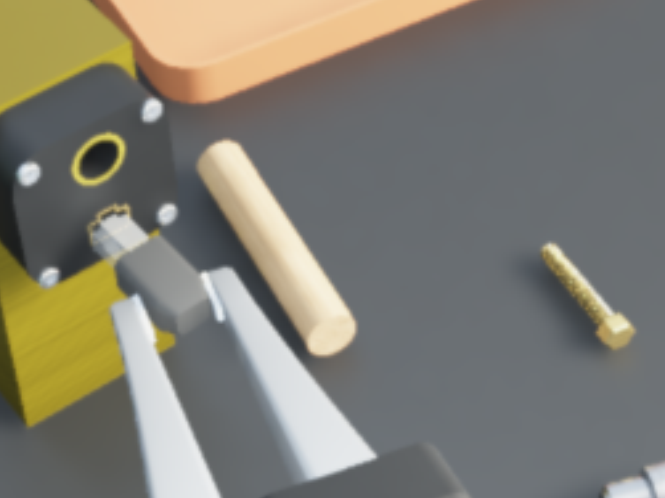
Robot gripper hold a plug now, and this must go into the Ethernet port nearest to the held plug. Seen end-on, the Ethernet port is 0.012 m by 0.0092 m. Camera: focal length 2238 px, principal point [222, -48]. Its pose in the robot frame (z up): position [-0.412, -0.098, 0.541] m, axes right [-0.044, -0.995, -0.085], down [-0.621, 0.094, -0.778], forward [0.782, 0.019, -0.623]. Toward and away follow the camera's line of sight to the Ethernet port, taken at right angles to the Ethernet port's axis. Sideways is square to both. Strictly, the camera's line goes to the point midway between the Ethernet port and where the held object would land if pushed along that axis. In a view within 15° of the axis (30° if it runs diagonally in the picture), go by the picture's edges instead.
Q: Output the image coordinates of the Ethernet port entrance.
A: [109, 225]
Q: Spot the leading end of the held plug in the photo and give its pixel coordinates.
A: [109, 231]
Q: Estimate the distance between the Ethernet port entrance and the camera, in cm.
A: 64.3 cm
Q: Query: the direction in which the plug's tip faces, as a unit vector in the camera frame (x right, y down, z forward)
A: [-0.58, -0.48, 0.66]
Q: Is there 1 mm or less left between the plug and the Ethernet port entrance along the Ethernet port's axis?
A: No
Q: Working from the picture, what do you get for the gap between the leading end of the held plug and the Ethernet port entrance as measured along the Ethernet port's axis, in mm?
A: 3 mm
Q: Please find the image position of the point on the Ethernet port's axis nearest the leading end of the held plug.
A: [115, 231]
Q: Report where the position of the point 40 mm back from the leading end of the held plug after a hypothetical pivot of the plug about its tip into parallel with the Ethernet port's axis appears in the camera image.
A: [187, 314]
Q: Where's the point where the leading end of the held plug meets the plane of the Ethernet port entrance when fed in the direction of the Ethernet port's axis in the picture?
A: [103, 224]
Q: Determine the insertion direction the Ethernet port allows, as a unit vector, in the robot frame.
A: [0.85, 0.52, 0.00]
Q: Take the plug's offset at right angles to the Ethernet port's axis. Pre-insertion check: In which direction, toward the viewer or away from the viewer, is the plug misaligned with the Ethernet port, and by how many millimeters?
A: Toward the viewer, 2 mm
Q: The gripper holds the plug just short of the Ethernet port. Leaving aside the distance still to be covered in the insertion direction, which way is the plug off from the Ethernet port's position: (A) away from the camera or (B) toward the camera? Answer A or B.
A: B
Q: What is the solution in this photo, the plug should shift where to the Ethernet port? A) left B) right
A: B
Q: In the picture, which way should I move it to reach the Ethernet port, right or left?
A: right
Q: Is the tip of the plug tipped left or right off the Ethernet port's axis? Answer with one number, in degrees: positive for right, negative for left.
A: -1
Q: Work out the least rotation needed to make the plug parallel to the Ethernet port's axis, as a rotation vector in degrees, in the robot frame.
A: [0, 1, -2]
